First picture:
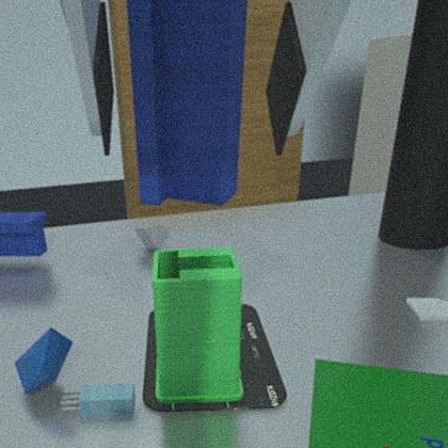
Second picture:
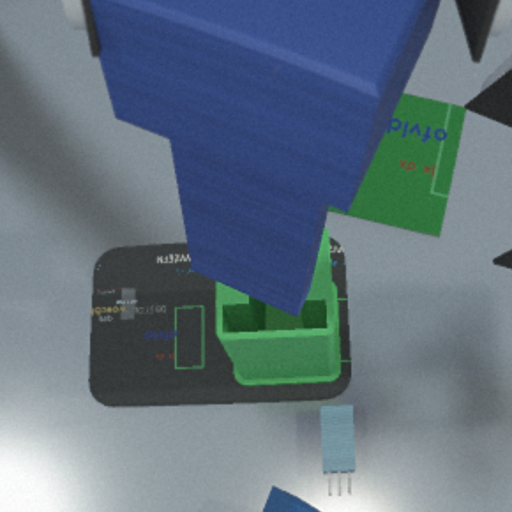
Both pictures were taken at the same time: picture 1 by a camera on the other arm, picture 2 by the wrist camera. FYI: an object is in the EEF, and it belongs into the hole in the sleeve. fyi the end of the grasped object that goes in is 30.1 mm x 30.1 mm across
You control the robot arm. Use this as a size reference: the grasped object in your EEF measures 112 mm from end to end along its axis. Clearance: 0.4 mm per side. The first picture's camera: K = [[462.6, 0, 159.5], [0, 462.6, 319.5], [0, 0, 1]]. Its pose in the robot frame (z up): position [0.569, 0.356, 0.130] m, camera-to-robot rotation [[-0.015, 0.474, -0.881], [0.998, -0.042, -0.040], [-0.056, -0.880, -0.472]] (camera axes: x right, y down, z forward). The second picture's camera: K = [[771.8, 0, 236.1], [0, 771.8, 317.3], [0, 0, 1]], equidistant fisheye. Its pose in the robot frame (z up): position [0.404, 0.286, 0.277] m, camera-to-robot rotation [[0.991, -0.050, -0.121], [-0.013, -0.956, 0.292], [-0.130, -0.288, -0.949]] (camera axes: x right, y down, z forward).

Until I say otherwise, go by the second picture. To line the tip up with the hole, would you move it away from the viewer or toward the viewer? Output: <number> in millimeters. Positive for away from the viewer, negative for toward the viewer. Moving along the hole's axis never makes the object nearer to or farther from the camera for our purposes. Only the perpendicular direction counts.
0

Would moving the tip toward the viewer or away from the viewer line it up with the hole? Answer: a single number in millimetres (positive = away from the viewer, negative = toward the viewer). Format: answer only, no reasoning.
0

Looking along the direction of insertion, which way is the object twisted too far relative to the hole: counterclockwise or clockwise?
clockwise

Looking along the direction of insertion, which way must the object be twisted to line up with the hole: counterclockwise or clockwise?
counterclockwise
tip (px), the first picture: (193, 196)
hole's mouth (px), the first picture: (195, 262)
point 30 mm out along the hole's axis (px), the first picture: (193, 189)
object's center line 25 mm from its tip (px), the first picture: (193, 127)
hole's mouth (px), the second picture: (273, 281)
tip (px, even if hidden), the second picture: (268, 246)
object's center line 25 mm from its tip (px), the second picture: (271, 205)
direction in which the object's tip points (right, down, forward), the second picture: [0.01, 0.31, 0.95]
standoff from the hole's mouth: 28 mm
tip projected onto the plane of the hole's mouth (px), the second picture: (276, 281)
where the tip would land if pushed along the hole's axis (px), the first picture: (194, 263)

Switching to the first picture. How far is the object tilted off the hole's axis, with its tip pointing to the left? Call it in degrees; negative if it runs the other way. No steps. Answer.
1

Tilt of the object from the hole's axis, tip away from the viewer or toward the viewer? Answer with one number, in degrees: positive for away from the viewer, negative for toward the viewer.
7

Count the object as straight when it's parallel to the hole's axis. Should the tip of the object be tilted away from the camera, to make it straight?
No
